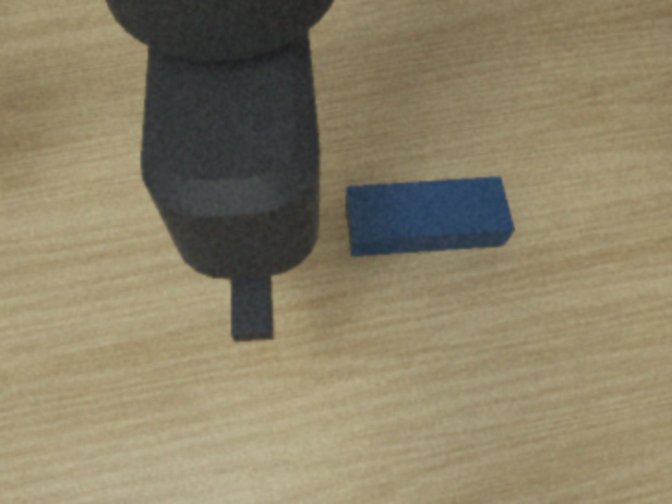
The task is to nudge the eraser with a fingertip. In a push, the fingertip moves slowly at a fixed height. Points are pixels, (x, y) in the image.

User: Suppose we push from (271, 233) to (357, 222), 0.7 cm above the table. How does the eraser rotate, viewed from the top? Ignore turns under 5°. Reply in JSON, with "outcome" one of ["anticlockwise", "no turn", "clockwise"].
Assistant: {"outcome": "no turn"}
